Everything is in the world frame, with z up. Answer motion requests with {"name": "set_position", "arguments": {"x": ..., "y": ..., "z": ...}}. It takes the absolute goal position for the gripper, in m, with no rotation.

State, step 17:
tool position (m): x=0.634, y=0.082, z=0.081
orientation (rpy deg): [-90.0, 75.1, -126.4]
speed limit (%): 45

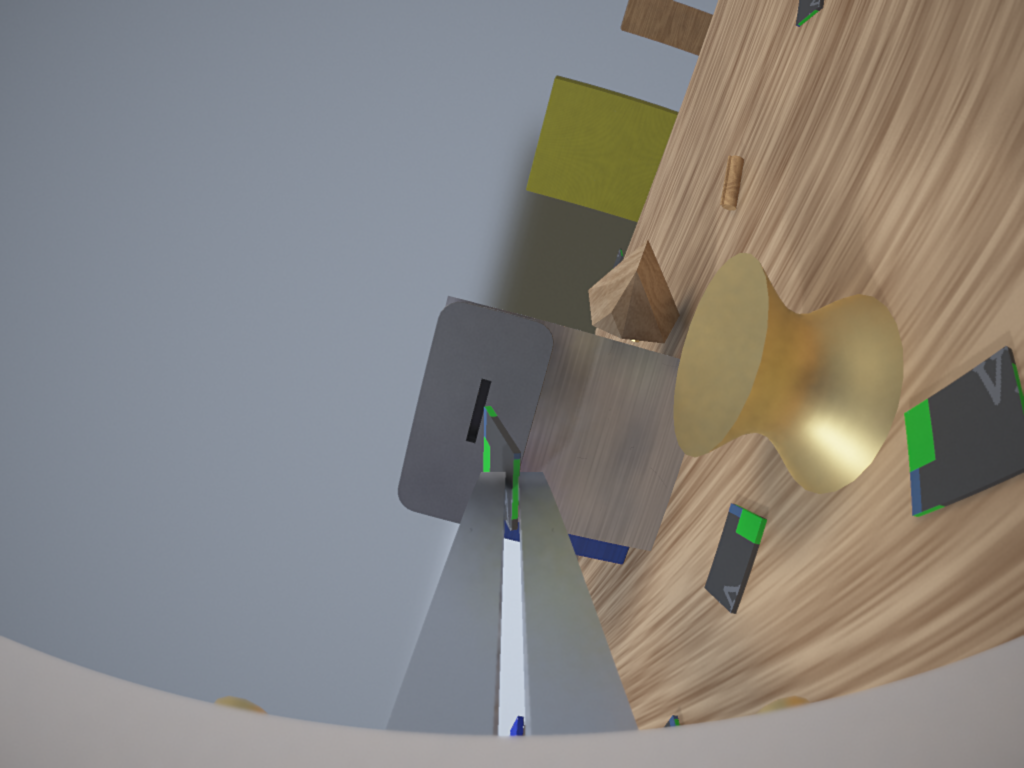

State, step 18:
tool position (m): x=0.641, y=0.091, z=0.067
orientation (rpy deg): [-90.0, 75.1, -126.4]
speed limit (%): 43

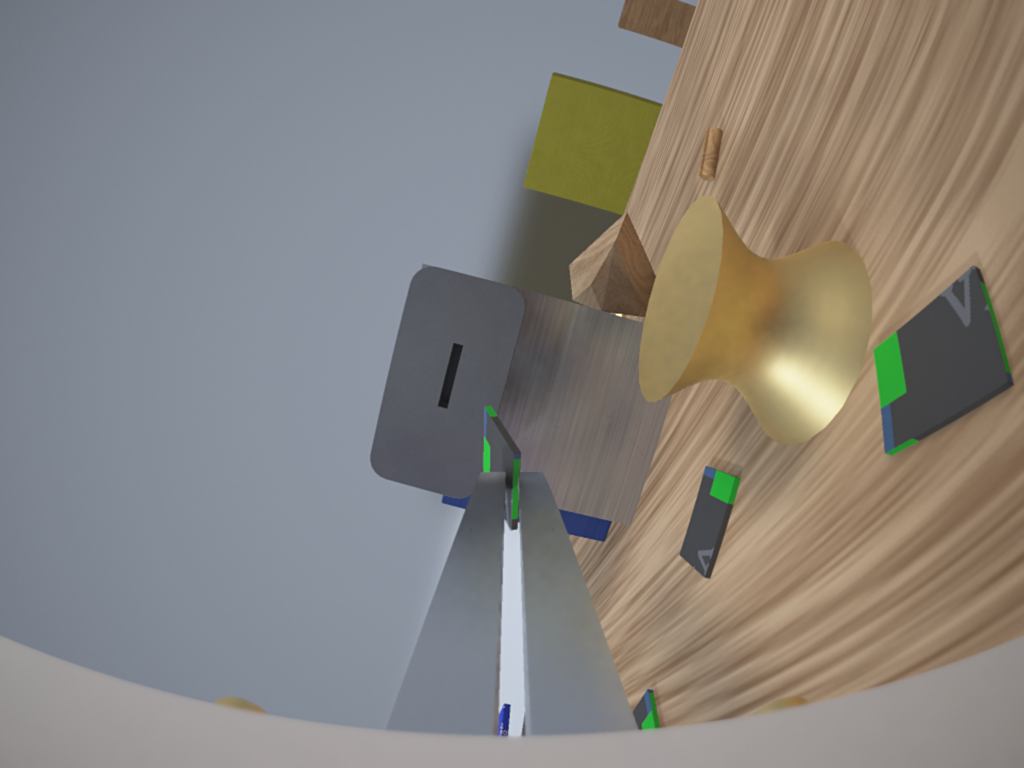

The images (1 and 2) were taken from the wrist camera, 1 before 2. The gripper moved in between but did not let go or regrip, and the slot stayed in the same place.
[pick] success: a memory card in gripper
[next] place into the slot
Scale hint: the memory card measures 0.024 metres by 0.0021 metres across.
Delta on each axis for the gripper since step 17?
x=0.007, y=0.009, z=-0.014
